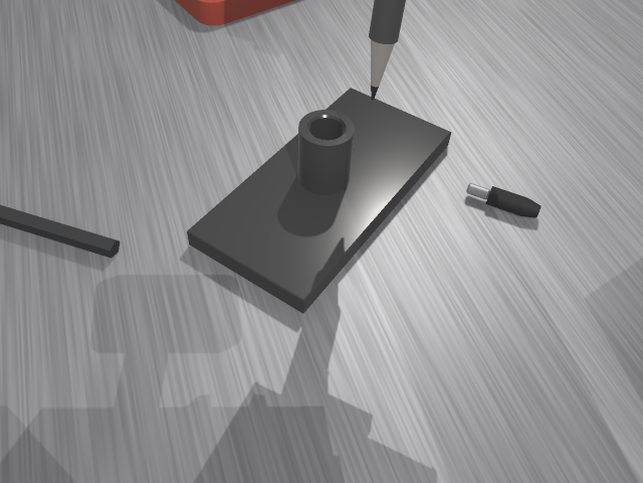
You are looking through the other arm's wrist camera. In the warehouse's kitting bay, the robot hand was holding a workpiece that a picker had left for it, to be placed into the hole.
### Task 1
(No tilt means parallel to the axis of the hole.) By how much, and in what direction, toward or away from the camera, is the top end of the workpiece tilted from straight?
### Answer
7° away from the camera
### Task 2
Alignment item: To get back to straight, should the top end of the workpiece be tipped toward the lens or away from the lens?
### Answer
The top end should be tipped 7° toward the lens.
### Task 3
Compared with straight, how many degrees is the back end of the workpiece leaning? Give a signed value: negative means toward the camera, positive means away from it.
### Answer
+7°
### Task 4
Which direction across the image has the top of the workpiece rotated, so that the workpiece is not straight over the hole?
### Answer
Right
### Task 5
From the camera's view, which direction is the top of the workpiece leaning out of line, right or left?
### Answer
Right
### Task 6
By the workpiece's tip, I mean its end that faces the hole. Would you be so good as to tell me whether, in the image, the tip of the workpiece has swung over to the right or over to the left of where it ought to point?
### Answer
It has swung 3° over to the left.
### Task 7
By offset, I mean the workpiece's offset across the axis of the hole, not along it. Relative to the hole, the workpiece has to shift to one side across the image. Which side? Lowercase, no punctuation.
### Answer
left
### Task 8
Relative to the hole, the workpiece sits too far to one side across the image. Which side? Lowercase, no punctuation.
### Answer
right
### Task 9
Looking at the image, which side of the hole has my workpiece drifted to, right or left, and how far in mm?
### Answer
Right, 18.9 mm
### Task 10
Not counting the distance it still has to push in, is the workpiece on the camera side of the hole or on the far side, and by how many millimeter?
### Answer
On the far side, 2.1 mm.
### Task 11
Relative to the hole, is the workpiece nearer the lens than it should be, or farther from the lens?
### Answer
Farther
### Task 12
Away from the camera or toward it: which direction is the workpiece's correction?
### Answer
Toward the camera.
